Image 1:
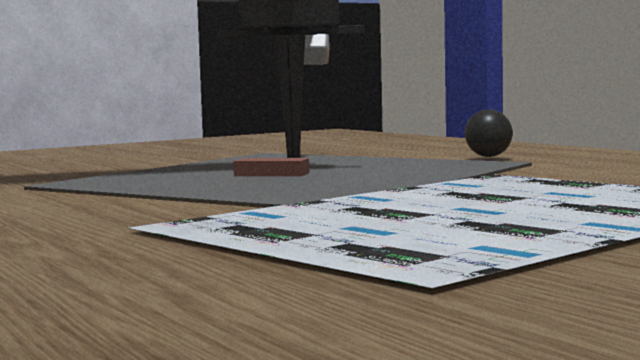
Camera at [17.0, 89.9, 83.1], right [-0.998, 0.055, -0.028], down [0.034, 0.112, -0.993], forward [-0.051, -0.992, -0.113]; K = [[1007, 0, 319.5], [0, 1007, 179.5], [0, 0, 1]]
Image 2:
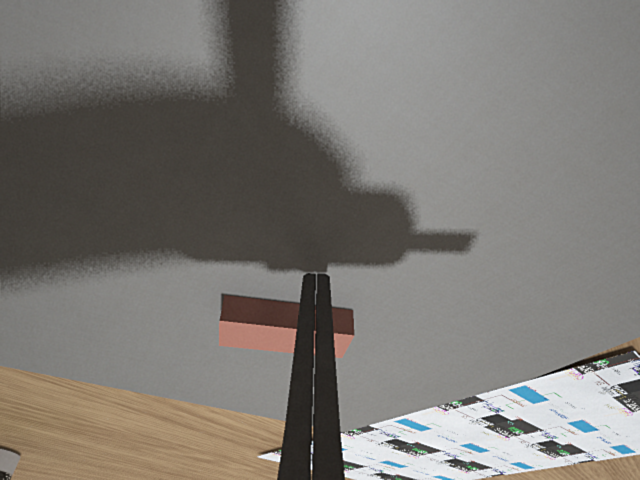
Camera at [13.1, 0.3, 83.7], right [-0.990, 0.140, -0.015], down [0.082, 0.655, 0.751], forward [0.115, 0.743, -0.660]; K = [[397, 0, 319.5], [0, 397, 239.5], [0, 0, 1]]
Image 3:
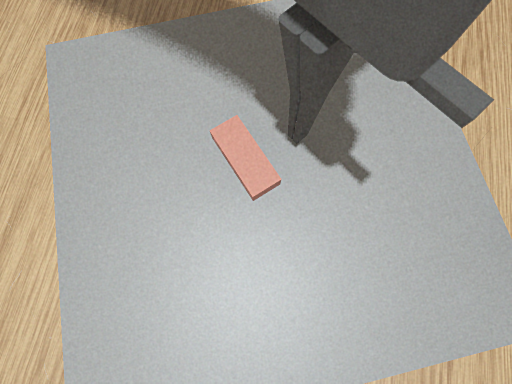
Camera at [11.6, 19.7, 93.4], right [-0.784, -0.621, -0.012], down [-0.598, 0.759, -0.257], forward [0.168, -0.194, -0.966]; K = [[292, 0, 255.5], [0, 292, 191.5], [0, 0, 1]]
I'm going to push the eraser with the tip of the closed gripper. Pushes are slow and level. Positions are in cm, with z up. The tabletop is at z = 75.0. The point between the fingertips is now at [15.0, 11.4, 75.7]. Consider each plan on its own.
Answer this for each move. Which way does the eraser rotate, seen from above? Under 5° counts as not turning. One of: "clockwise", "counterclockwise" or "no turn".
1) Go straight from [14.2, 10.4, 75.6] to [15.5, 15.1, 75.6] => clockwise
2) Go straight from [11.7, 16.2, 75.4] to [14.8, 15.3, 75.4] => no turn
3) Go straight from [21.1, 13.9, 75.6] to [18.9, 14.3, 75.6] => no turn
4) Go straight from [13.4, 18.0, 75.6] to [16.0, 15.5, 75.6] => no turn
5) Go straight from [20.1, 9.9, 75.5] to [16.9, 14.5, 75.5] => counterclockwise
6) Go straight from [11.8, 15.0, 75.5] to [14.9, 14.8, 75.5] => no turn
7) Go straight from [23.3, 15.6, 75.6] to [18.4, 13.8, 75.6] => clockwise
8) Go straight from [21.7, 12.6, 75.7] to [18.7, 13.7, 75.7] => no turn
